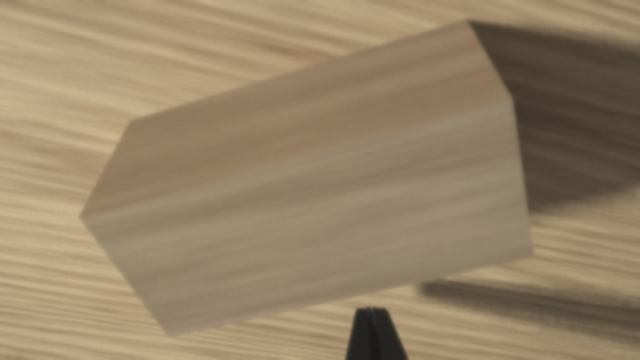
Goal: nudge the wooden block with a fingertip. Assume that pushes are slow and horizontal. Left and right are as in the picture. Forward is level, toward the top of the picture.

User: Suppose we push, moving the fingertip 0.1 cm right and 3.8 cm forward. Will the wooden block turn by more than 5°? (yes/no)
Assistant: yes
